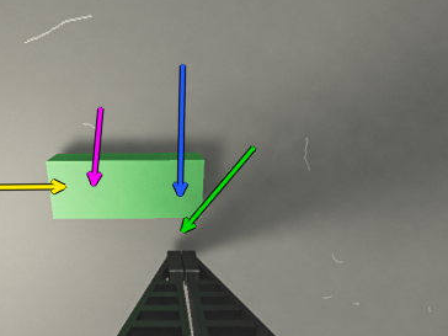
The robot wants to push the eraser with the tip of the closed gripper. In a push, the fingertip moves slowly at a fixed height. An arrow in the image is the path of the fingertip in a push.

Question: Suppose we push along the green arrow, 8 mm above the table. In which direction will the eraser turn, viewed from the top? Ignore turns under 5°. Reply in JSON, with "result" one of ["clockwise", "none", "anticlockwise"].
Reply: {"result": "clockwise"}
